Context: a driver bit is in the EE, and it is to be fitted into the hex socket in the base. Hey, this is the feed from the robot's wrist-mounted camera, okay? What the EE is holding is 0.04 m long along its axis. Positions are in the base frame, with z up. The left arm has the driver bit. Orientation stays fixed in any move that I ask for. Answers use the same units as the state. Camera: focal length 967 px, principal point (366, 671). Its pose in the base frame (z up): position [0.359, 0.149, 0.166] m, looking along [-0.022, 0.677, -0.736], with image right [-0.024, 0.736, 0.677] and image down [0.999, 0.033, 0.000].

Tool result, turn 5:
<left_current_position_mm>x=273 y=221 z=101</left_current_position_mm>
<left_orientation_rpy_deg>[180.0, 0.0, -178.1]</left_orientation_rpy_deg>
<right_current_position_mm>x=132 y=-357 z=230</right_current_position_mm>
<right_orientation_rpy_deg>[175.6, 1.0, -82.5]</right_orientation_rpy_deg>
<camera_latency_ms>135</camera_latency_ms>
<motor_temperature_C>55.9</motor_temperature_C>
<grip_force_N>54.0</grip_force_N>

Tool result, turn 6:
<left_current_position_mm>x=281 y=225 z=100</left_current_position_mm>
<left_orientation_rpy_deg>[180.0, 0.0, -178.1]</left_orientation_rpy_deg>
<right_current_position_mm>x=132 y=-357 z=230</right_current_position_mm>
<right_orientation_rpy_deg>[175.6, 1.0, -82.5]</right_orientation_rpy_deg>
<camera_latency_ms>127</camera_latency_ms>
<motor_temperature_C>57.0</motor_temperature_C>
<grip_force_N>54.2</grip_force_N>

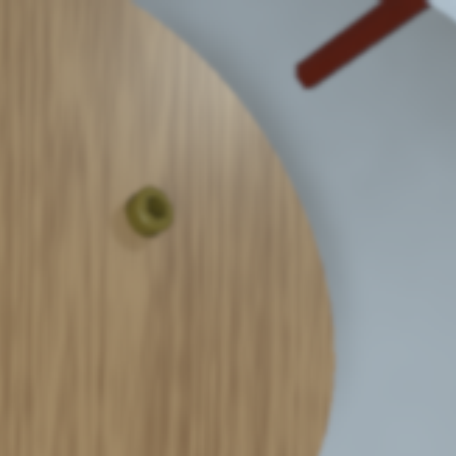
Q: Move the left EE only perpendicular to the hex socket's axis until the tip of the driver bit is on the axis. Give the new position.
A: x=281 y=229 z=100
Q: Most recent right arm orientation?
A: [175.6, 1.0, -82.5]
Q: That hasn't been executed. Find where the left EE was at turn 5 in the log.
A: x=273 y=221 z=101
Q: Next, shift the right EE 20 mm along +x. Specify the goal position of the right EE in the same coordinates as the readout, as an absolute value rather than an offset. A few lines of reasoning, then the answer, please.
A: Now at x=132 y=-357 z=230
Move by x=20 y=0 z=0
x: 132 + 20 = 152
y: -357 + 0 = -357
z: 230 + 0 = 230
Answer: x=152 y=-357 z=230
